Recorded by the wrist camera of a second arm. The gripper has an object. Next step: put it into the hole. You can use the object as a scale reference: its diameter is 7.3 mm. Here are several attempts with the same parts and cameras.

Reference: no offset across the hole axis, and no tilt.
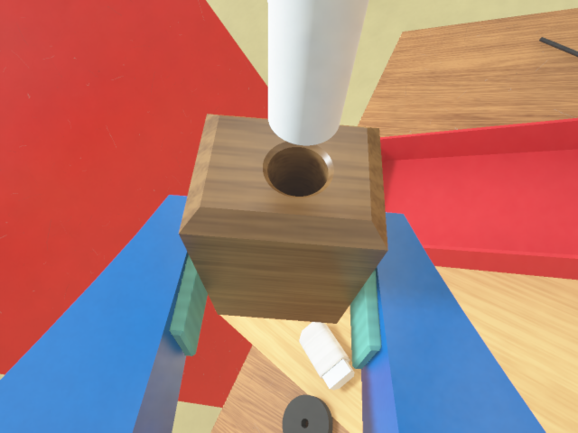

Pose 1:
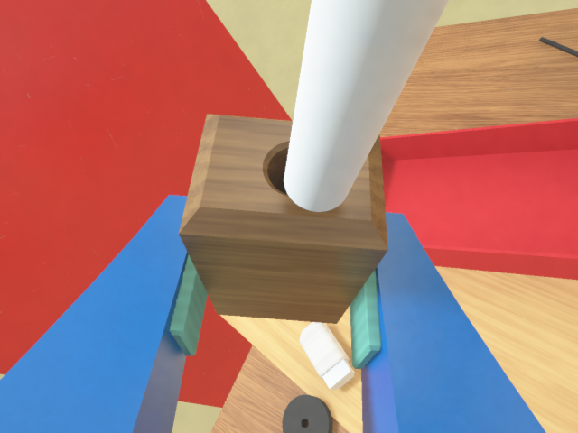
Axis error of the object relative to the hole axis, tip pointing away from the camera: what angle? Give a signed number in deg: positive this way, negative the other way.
5
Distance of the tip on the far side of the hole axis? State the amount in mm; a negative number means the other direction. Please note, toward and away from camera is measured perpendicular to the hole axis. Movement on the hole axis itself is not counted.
-3.4
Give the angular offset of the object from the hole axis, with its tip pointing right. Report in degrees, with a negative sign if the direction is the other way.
-3
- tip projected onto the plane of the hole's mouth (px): [314, 194]

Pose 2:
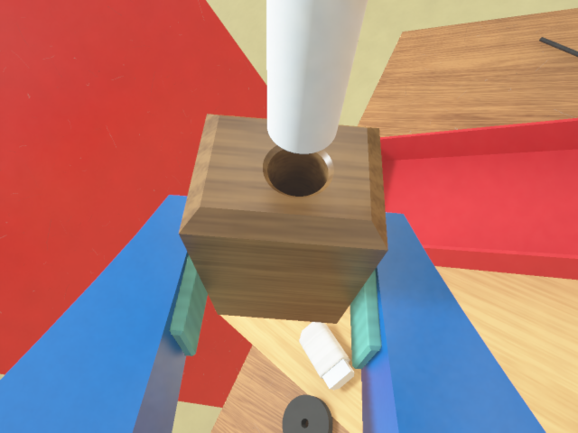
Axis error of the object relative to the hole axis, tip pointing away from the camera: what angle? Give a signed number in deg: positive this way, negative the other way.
0
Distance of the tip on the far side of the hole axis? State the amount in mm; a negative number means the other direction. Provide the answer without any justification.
0.0
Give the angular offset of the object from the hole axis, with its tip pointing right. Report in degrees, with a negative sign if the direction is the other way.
0
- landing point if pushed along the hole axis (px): [297, 167]

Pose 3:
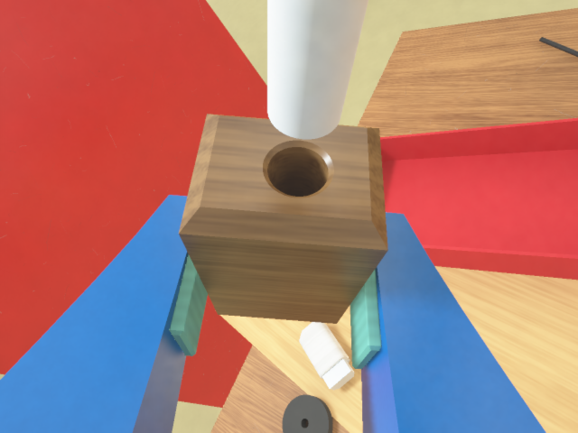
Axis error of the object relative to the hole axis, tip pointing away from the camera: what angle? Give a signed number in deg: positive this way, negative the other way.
0
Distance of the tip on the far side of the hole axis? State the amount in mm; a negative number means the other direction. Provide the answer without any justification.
0.0
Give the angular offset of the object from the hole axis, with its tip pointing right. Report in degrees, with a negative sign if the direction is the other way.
0
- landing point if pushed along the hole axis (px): [298, 167]

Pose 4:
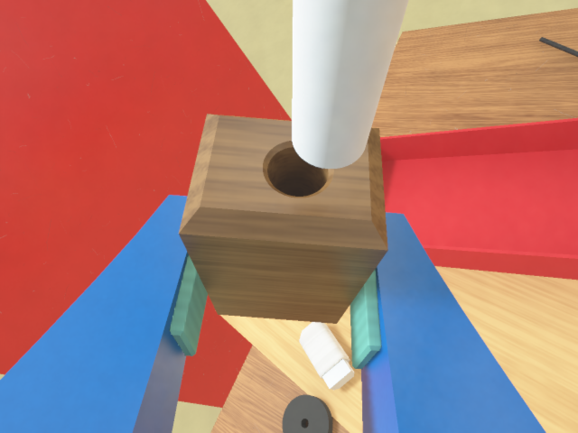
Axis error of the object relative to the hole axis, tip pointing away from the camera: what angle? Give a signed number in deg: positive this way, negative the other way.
3
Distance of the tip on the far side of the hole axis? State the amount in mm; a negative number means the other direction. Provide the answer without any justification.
-2.2
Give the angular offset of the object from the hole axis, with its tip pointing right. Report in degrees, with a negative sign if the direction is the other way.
3
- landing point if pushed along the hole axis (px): [318, 186]

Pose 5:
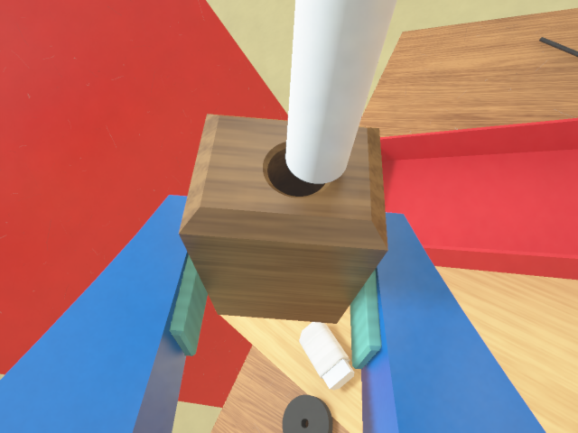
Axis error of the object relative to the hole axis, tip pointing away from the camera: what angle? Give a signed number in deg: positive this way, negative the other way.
0
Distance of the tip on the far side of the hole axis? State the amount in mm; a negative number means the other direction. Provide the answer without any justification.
0.5
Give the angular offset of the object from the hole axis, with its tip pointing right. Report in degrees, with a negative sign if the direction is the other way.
0
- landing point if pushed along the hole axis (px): [315, 167]
